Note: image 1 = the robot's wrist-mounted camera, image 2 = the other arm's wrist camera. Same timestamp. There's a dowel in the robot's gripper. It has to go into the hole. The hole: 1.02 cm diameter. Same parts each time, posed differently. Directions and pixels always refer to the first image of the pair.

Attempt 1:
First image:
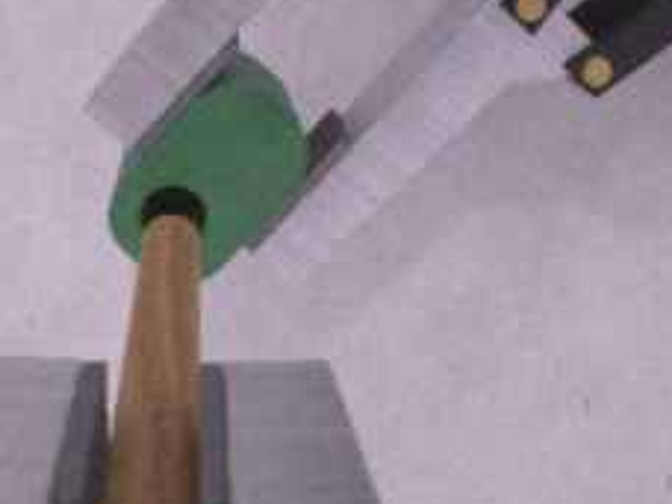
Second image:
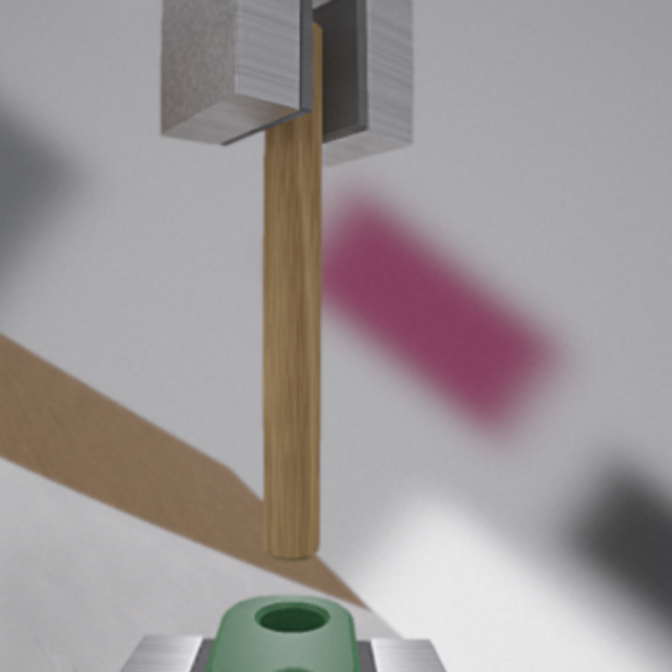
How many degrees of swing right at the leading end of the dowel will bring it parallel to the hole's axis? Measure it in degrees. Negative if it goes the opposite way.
0

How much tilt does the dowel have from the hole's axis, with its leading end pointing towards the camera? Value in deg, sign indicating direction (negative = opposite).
0

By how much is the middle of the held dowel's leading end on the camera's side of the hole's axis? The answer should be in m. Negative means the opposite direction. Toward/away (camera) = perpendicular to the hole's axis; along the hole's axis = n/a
0.0000
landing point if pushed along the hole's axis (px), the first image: (173,218)

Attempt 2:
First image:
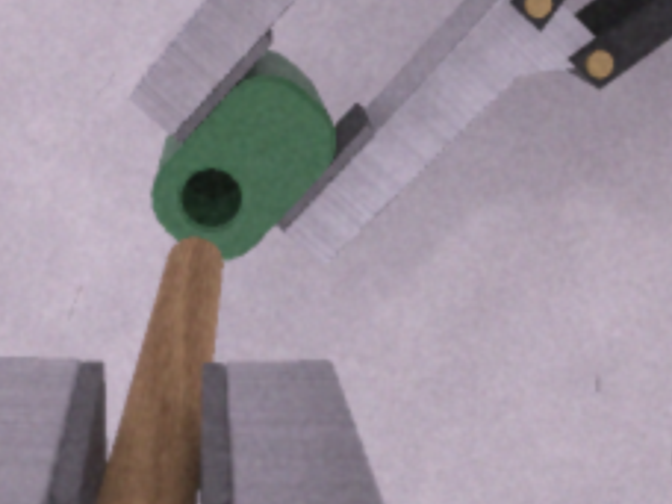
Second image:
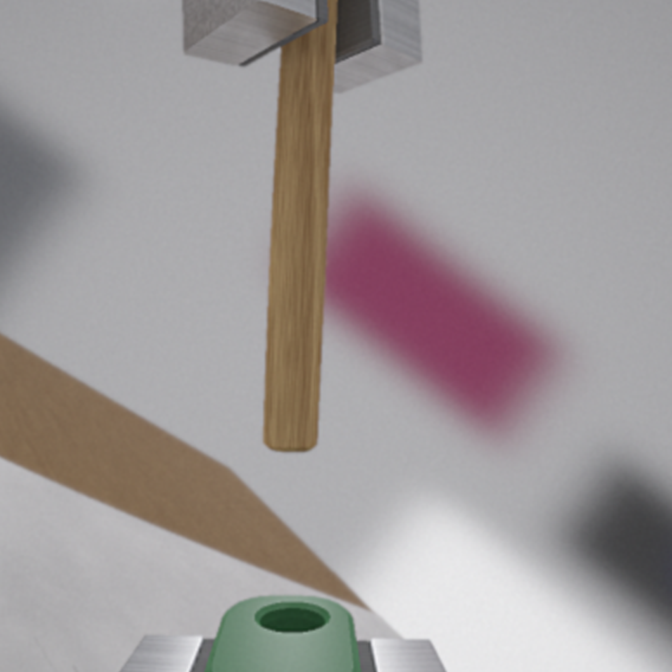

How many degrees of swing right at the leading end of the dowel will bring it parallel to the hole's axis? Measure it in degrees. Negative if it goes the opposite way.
-2

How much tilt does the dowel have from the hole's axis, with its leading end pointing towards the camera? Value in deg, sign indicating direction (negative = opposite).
-2

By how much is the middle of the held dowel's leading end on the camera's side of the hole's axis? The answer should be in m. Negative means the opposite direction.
-0.0030
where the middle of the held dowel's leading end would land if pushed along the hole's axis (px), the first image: (199,215)

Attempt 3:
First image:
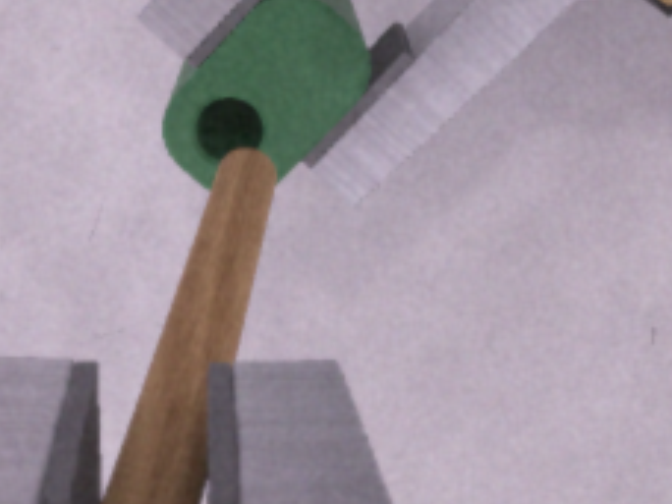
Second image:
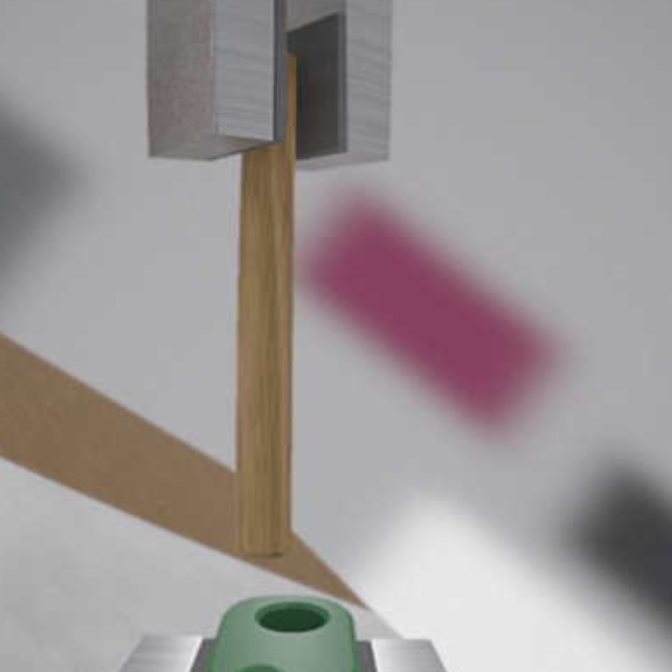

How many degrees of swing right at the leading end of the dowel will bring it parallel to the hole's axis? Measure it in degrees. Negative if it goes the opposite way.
-4

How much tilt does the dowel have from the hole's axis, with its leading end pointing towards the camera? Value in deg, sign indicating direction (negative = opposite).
6

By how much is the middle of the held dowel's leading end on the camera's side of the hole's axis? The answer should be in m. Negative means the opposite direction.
-0.0024
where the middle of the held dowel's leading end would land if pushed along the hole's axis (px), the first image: (250,149)

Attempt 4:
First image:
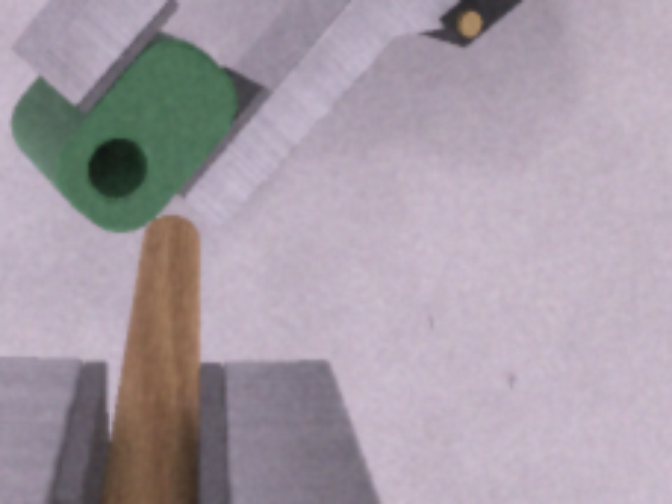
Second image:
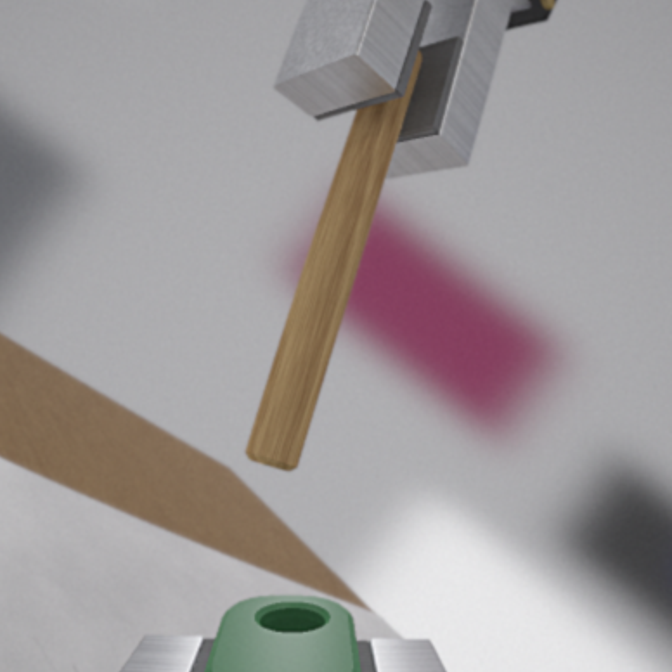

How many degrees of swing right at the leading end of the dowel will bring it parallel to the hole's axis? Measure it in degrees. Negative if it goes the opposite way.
-22

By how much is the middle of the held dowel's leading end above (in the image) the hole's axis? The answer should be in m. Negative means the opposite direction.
-0.0046
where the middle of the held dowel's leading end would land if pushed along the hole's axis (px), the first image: (122,196)

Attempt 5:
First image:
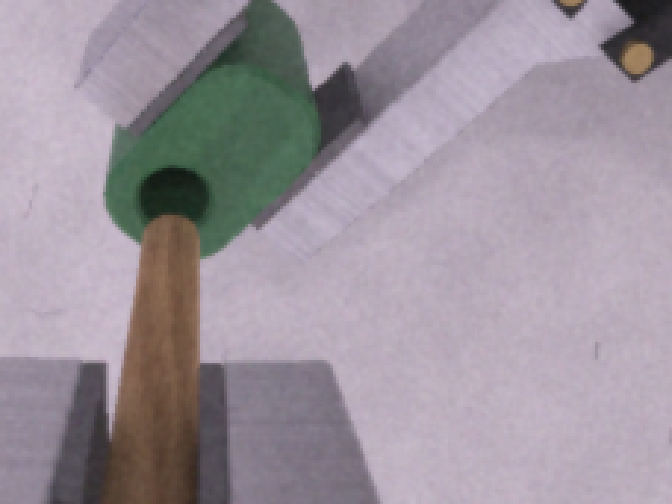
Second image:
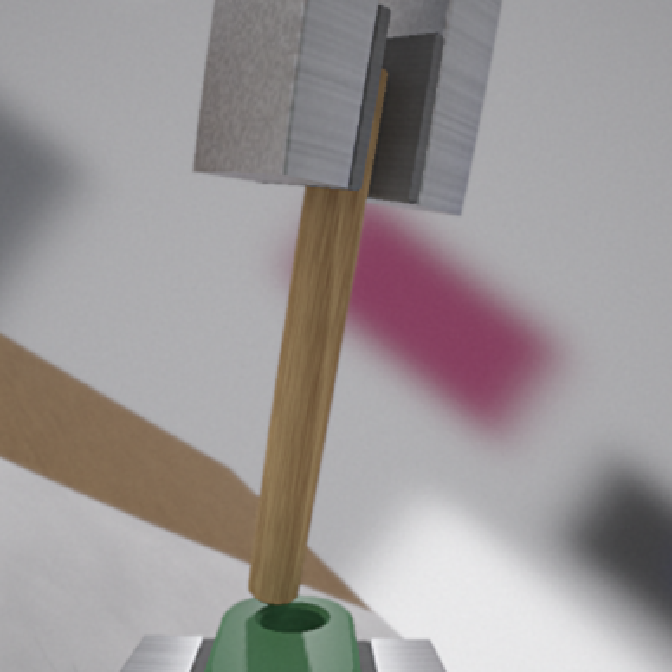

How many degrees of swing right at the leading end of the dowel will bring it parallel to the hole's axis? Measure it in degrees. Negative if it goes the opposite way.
-1

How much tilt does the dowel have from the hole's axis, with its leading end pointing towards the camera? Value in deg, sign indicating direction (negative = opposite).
-13

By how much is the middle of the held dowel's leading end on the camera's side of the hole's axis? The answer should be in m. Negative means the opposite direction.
-0.0054
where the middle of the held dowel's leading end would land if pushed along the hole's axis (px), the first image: (171,233)
